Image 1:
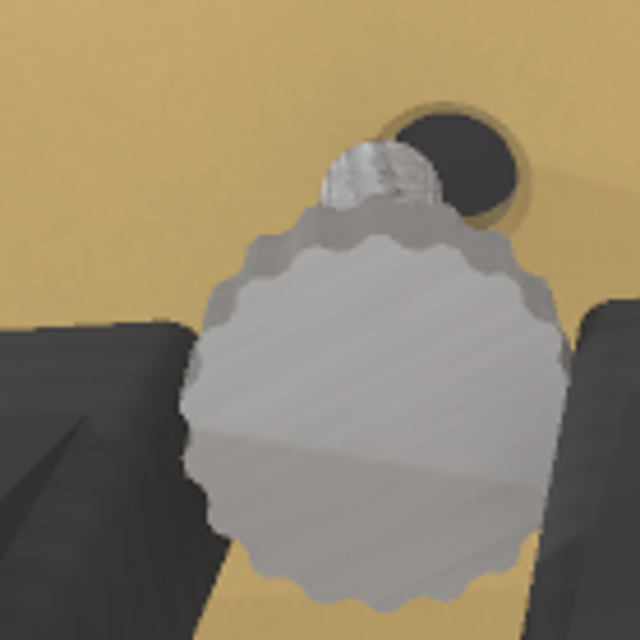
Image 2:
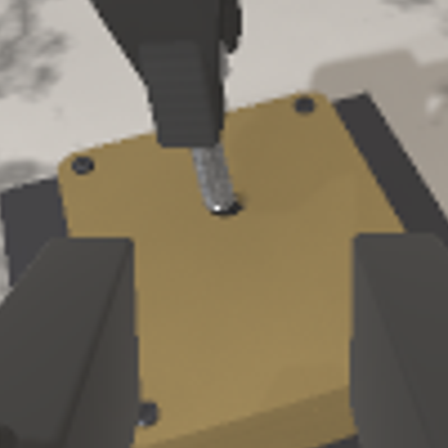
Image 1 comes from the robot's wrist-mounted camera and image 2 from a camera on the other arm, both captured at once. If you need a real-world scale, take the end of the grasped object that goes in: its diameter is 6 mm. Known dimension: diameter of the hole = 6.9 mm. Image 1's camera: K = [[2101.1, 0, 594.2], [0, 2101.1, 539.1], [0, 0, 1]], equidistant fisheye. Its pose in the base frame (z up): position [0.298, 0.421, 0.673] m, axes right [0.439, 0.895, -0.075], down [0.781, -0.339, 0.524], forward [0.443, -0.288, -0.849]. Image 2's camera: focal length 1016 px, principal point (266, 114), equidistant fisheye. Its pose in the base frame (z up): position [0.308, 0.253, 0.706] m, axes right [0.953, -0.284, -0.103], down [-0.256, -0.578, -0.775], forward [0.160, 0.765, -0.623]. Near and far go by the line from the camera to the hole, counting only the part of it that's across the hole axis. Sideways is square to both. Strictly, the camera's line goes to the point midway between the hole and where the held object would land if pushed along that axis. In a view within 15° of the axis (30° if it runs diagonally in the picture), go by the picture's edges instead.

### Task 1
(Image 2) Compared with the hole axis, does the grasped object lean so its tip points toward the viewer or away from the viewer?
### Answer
Toward

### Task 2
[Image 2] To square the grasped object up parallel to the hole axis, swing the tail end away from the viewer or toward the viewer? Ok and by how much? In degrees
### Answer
11 degrees toward

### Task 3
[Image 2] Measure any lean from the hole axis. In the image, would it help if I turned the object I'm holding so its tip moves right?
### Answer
No

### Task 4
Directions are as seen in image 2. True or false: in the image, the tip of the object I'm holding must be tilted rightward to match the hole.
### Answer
False

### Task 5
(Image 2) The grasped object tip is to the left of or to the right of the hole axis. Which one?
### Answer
Left

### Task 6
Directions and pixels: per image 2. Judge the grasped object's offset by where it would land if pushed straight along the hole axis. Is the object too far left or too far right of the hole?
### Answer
left

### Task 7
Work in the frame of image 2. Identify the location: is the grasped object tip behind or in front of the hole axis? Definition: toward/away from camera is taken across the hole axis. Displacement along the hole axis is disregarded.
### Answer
In front

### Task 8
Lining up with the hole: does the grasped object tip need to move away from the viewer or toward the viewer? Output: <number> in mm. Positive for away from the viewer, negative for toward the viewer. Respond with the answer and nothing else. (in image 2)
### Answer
2.7
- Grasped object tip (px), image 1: (381, 195)
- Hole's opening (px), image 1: (447, 182)
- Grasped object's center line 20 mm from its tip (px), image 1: (381, 329)
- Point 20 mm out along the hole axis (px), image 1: (382, 361)
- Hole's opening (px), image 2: (226, 200)
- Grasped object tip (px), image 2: (220, 202)
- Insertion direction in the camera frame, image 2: [0.10, 0.78, 0.62]
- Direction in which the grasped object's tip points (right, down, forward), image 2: [0.18, 0.87, 0.46]
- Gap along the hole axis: 2.5 mm
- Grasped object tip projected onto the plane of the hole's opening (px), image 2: (221, 211)
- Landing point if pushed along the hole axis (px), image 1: (389, 176)
